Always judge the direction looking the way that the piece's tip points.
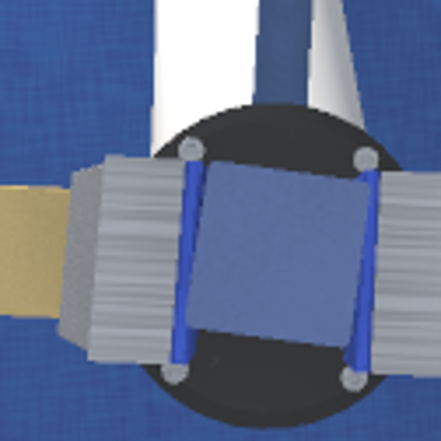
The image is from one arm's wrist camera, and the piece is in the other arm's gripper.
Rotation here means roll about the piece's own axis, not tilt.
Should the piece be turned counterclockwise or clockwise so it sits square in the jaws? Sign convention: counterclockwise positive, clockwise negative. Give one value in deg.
-5

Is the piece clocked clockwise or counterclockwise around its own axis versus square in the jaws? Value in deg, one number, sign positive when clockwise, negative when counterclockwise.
-5
